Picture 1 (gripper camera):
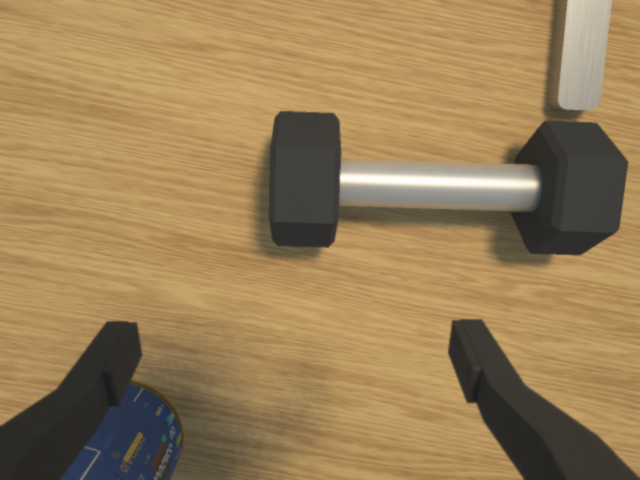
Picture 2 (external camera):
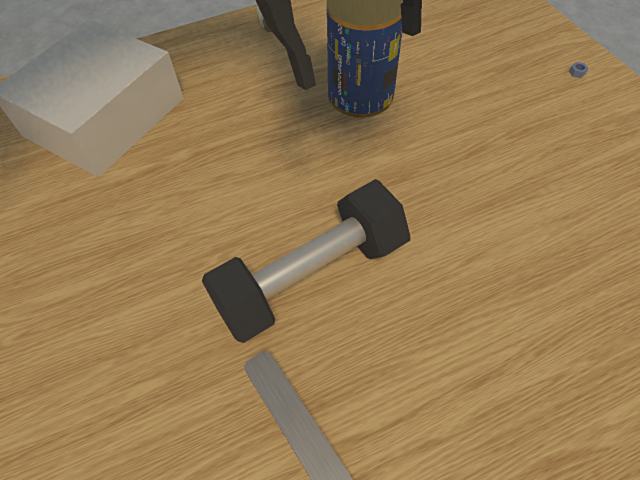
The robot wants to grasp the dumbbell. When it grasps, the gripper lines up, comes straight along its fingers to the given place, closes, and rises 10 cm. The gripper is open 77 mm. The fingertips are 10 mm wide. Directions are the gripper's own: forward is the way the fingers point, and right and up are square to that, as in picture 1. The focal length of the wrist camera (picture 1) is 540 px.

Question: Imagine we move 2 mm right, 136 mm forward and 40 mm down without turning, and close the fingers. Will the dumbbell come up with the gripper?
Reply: No

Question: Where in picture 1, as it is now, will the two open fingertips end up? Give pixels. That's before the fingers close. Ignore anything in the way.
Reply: (231, 244) and (383, 244)

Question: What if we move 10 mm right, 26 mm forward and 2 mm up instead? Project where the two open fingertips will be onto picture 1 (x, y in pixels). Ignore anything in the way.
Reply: (198, 279) and (462, 277)

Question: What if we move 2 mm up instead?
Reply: (139, 332) and (449, 330)

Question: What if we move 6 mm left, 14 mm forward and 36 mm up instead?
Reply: (110, 180) and (427, 179)

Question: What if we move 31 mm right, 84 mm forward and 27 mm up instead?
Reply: (278, 143) and (486, 143)
